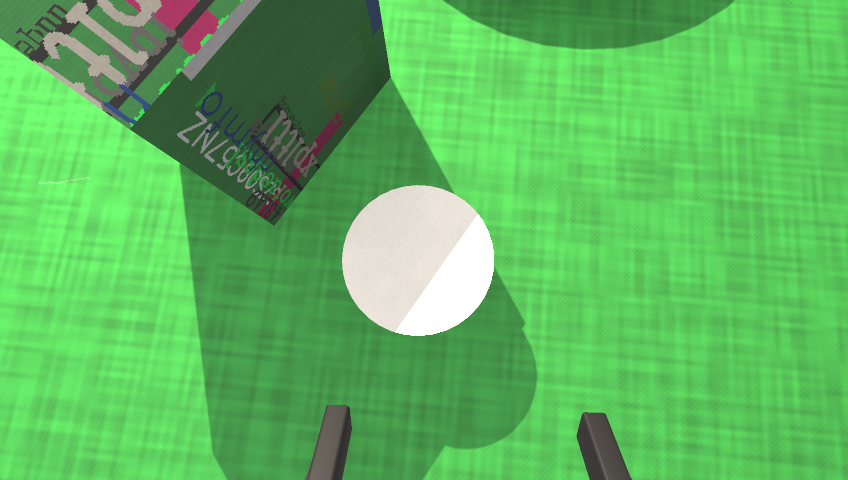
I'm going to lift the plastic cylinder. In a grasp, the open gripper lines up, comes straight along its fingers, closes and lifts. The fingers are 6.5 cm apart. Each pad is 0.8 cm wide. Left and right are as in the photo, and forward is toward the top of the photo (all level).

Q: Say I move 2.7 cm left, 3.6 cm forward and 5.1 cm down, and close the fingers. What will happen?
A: A finger hits the plastic cylinder on the way in.
